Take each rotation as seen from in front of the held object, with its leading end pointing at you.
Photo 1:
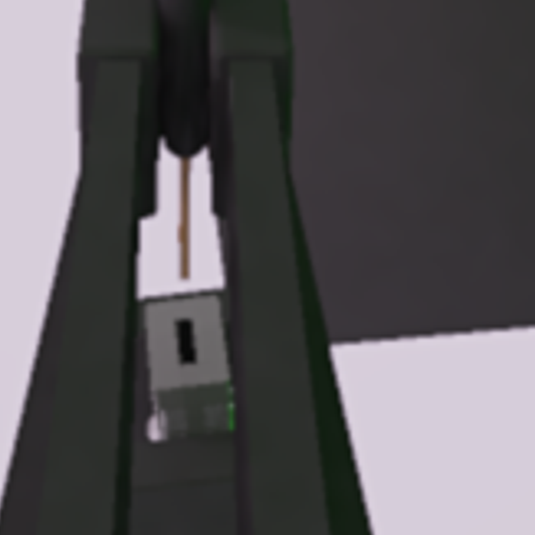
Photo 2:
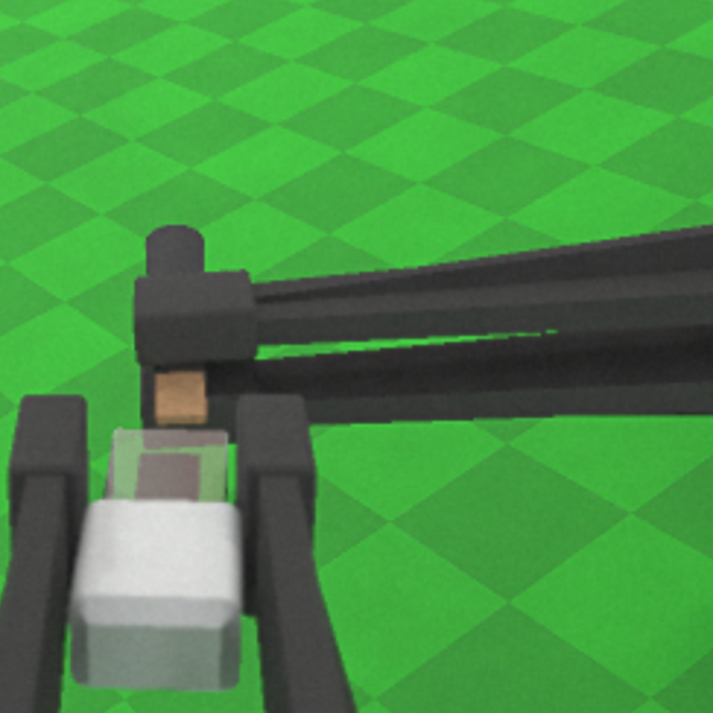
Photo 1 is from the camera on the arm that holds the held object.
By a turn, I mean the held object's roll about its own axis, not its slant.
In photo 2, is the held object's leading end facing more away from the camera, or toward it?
toward
